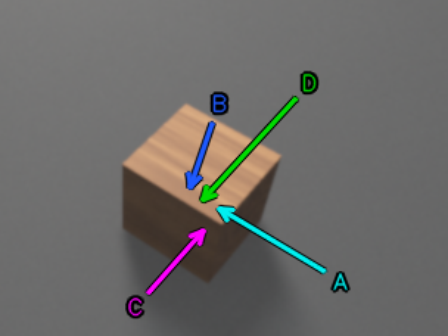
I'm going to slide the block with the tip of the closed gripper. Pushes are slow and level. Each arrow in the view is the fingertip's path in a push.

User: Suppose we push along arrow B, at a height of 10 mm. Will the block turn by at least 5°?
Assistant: Yes
